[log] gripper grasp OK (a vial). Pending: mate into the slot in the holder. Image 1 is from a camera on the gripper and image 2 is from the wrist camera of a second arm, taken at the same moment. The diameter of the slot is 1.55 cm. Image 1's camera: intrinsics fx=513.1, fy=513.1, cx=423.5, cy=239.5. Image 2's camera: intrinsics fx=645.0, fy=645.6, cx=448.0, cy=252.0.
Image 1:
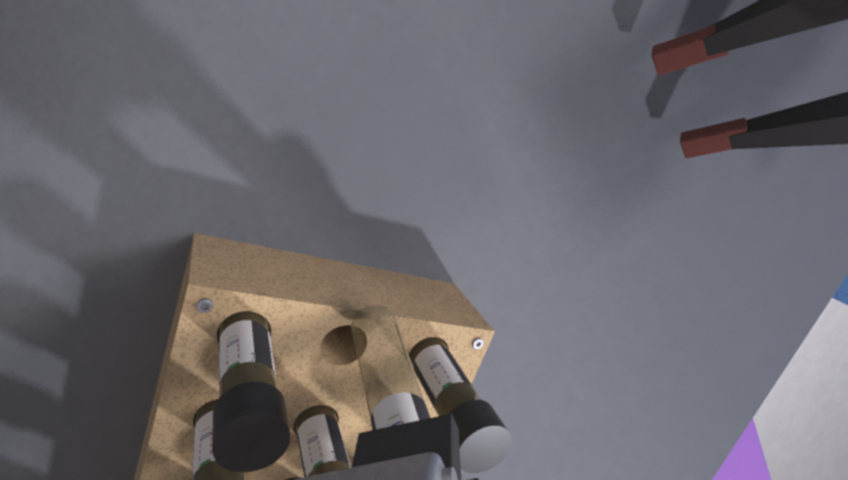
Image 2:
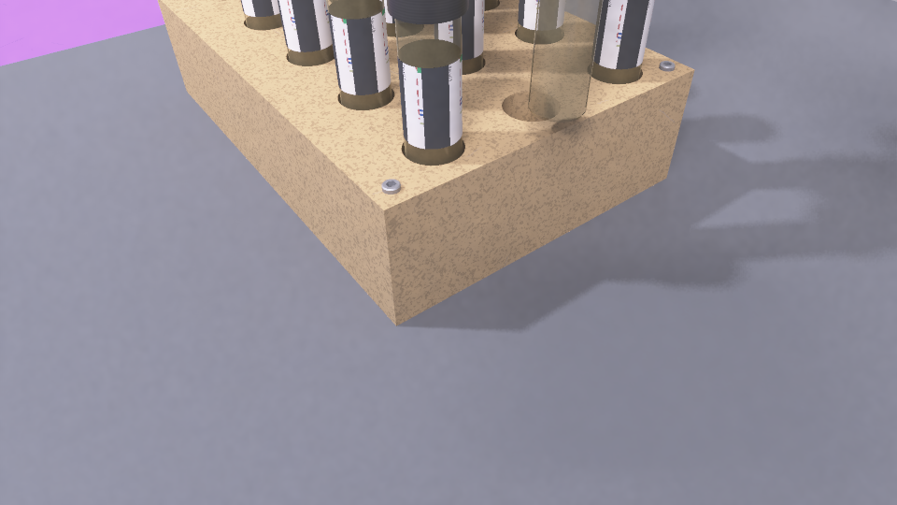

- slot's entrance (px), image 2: (531, 106)
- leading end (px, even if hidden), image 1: (373, 322)
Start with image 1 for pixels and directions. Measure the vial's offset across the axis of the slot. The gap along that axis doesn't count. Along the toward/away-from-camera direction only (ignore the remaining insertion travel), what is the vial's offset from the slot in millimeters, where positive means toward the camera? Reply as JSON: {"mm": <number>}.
{"mm": 8.0}
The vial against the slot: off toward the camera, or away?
toward the camera
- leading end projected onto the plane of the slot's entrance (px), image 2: (554, 132)
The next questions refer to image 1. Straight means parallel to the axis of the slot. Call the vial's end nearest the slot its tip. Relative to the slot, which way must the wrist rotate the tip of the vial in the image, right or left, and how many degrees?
Left, 6 degrees
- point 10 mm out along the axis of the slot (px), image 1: (350, 363)
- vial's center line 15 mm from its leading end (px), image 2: (564, 49)
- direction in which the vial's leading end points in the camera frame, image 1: [-0.24, -0.42, 0.87]
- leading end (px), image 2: (556, 110)
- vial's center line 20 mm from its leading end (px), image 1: (384, 363)
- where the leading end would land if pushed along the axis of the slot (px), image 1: (368, 312)
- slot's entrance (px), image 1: (344, 345)
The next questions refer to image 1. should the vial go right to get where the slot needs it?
no
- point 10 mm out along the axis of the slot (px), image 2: (534, 70)
